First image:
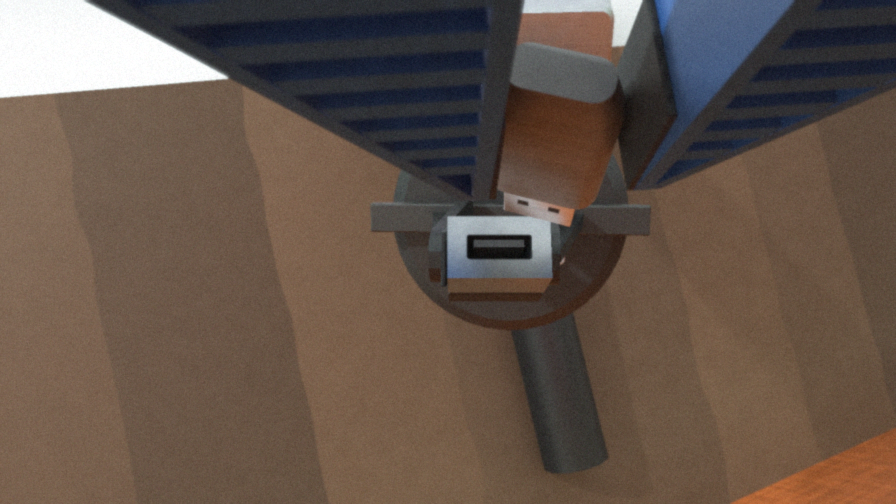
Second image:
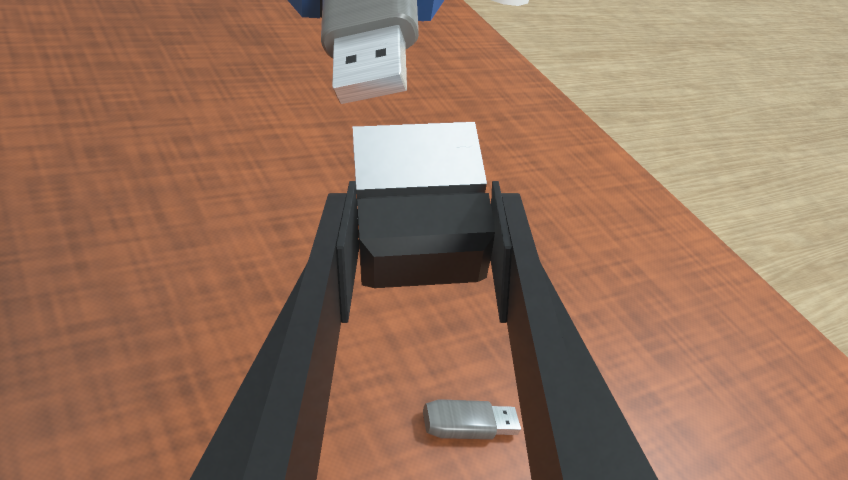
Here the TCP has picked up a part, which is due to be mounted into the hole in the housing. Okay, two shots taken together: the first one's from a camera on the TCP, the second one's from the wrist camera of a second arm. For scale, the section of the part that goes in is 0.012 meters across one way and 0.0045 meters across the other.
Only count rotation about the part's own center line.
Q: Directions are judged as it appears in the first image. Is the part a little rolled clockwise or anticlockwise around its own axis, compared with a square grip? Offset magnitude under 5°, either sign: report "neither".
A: clockwise
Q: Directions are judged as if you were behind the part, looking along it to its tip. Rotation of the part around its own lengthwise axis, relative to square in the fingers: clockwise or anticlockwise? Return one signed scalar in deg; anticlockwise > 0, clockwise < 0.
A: -21
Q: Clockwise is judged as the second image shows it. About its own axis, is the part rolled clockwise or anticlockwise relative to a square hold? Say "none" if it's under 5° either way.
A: anticlockwise
